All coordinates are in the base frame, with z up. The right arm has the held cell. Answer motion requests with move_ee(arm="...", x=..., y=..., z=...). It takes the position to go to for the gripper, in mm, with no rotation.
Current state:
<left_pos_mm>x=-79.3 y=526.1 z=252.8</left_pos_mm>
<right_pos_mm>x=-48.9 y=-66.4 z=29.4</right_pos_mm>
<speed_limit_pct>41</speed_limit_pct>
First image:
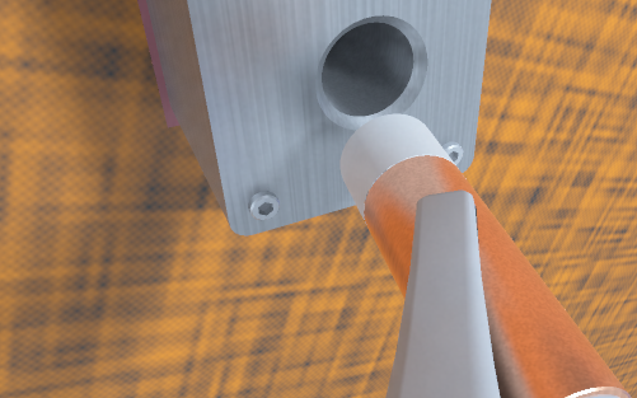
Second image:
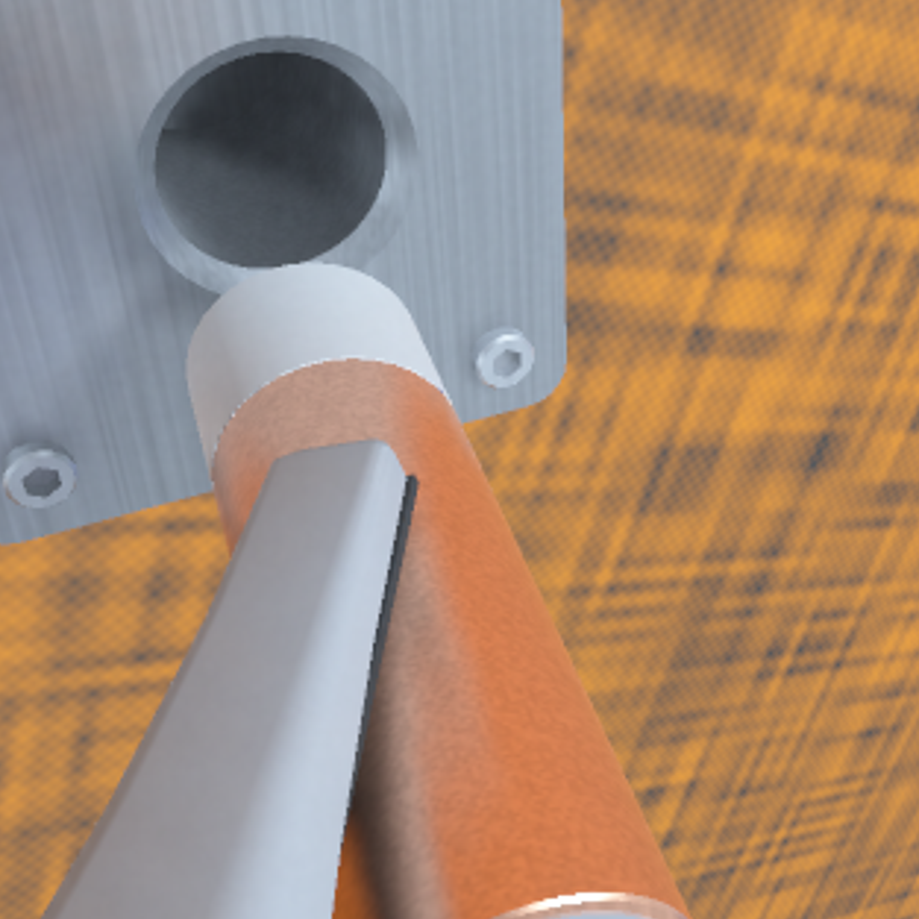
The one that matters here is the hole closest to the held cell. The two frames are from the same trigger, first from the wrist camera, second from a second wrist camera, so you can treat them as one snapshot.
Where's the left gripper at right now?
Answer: x=-79.3 y=526.1 z=252.8
